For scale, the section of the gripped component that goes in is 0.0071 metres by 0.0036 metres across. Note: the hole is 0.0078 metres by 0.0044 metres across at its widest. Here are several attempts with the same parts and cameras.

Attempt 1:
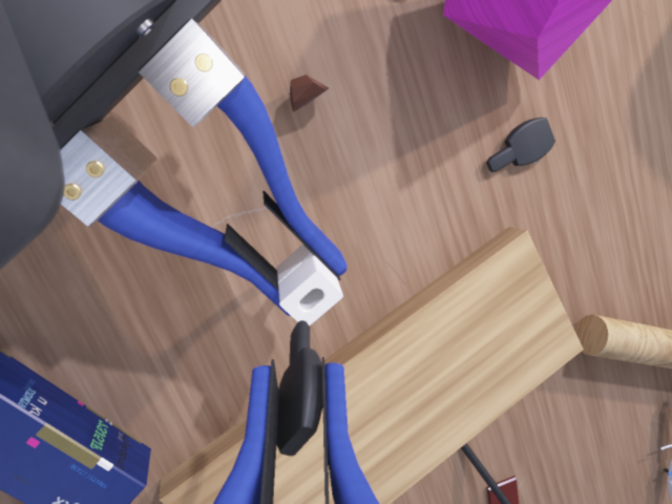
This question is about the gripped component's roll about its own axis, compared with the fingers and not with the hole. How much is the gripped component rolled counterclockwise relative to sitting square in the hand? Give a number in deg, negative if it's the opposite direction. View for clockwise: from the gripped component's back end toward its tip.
-29

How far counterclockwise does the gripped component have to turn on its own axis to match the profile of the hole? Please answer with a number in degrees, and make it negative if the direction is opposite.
-22

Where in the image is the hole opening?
[311, 300]

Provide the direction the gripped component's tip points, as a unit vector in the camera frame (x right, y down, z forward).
[-0.04, -0.63, 0.78]

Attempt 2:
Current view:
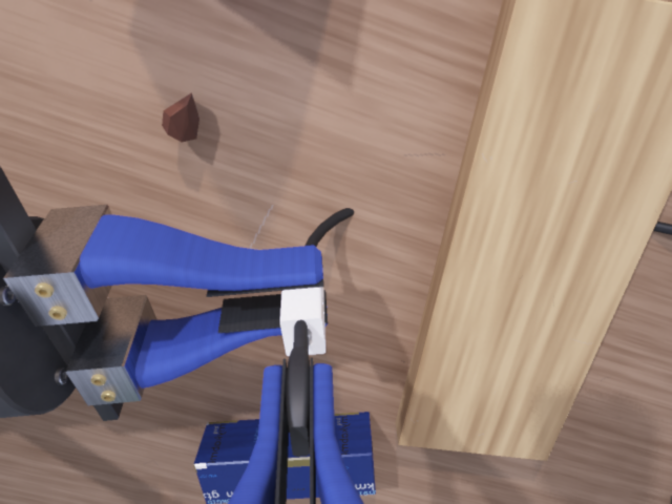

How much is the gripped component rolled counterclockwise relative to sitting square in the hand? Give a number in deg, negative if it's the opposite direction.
0

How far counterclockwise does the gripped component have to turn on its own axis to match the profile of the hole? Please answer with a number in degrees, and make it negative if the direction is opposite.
+3

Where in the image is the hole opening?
[303, 337]

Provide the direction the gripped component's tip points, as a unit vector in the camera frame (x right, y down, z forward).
[-0.05, -0.64, 0.77]

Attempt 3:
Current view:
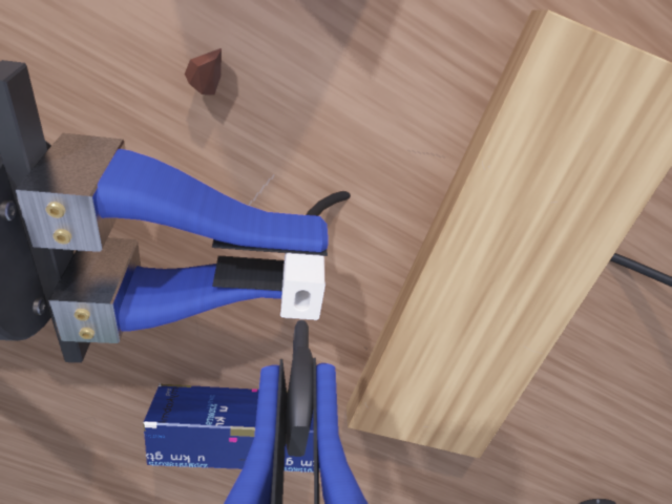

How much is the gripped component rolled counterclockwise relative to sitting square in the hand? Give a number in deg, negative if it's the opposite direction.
-9

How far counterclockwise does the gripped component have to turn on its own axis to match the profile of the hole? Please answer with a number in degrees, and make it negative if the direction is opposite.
0

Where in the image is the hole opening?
[302, 300]

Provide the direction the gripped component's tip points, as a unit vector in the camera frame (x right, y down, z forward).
[-0.04, -0.63, 0.78]

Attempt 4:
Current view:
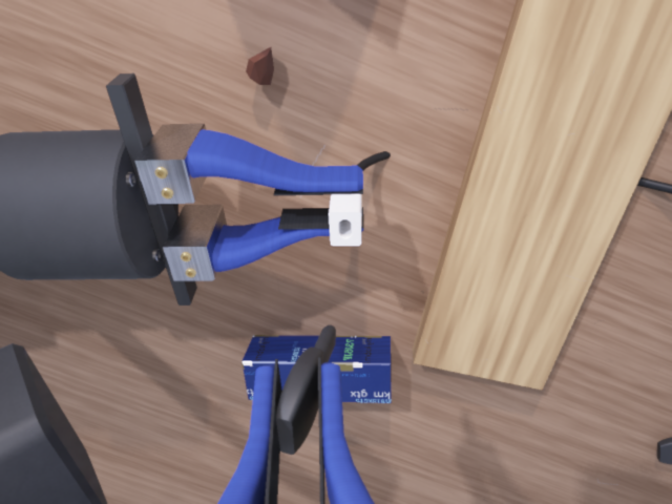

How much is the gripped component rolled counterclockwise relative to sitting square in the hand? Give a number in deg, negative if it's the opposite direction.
-1

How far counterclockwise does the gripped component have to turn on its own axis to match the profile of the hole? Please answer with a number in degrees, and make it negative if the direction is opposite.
+2

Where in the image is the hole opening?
[345, 229]

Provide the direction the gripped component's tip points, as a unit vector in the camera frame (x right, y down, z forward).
[0.29, -0.55, 0.78]

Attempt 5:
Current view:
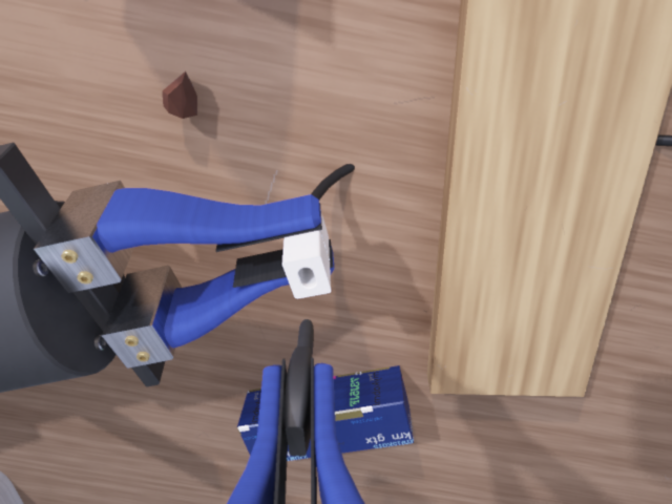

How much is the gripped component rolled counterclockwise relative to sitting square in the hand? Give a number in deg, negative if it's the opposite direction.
0

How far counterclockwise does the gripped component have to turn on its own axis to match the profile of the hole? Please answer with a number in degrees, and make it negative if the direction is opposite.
+11

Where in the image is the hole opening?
[307, 278]

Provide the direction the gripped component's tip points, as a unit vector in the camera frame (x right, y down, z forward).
[0.03, -0.64, 0.77]

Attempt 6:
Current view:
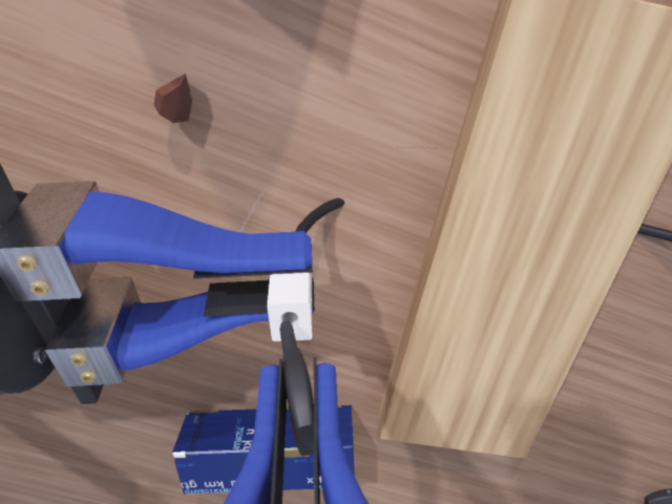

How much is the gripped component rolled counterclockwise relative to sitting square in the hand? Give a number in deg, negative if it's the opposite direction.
0

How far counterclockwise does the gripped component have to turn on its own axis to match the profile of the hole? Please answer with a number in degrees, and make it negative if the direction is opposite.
0

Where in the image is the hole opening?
[290, 322]

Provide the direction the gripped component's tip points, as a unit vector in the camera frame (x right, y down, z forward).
[-0.22, -0.62, 0.75]
